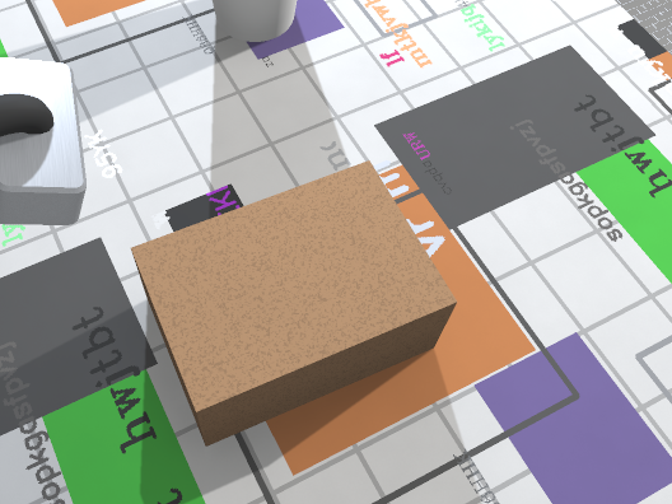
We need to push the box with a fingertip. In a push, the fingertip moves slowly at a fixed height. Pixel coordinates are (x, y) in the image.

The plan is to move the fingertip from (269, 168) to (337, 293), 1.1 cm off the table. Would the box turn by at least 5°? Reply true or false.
true
